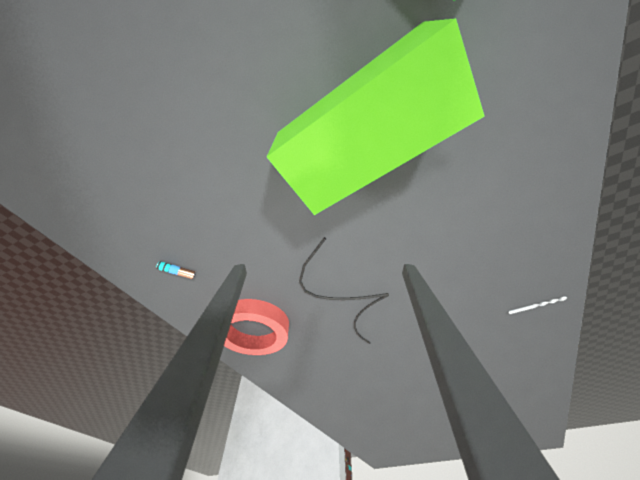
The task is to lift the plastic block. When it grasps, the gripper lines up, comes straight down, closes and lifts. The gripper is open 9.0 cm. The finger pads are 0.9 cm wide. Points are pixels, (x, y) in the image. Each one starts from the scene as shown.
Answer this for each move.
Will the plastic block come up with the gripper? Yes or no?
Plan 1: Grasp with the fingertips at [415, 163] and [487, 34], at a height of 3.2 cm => No
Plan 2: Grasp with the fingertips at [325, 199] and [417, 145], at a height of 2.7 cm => No
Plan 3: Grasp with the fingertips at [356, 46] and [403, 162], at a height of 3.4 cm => Yes
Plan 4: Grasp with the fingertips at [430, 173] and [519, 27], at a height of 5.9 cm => No
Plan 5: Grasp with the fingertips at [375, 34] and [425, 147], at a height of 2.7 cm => Yes
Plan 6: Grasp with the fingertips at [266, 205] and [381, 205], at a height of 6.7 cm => No
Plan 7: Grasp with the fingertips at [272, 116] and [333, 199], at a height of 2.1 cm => Yes
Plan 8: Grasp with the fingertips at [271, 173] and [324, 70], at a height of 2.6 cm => No
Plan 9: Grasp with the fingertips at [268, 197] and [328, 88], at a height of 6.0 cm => No
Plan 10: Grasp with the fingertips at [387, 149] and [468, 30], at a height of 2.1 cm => No
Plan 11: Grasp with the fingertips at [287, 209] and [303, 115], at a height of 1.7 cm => No
